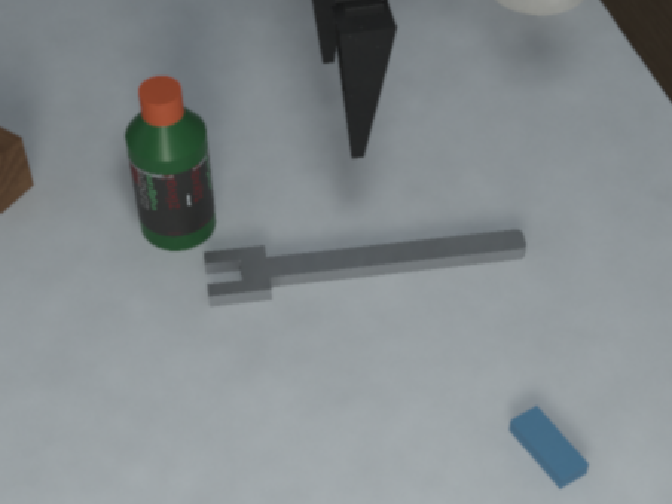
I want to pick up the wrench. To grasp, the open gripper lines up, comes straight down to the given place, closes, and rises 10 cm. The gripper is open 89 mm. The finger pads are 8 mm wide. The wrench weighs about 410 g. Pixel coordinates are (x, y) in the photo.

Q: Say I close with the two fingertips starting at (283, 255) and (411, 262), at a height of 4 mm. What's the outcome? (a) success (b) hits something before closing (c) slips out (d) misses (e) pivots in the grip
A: b
